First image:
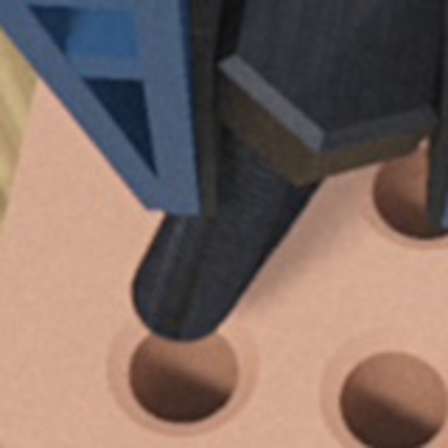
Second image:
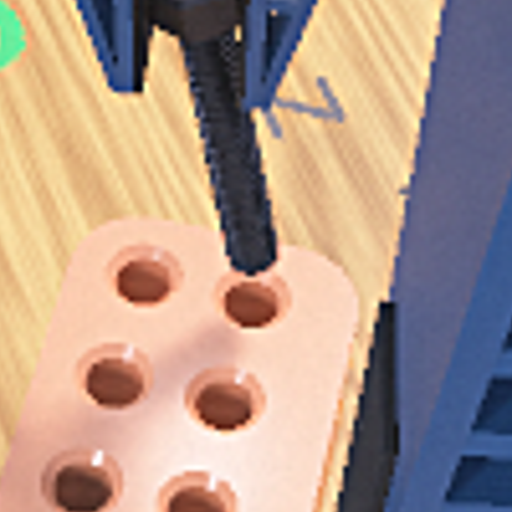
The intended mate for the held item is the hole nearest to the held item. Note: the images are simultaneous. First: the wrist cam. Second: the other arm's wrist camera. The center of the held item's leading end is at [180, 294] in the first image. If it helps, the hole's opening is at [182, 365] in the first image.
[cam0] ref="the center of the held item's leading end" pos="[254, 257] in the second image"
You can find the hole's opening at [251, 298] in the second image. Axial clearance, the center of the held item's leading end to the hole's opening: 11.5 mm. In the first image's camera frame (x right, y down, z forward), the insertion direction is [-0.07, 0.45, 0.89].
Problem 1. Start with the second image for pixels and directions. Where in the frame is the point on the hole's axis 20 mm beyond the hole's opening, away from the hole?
[258, 216]
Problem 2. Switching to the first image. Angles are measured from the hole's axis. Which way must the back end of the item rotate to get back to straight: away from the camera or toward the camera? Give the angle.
Away from the camera, 8.2°
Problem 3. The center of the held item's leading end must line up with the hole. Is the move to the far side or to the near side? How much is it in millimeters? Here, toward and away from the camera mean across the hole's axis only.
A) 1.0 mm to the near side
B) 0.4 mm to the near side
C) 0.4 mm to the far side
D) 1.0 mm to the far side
A
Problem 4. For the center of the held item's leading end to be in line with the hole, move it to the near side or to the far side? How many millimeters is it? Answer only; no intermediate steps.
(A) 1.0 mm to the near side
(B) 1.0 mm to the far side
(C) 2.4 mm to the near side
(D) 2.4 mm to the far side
A
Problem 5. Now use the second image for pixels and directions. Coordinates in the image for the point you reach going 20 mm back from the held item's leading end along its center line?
[233, 156]
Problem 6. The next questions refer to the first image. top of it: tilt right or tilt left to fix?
left
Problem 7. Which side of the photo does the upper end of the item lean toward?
The right.
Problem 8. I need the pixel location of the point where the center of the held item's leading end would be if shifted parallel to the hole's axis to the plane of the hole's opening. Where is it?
[185, 353]
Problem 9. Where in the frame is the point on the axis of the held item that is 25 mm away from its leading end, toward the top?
[246, 187]
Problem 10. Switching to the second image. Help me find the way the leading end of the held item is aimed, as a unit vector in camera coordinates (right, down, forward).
[0.15, 0.55, 0.82]
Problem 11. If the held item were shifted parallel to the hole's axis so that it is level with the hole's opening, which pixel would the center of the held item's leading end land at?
[250, 303]
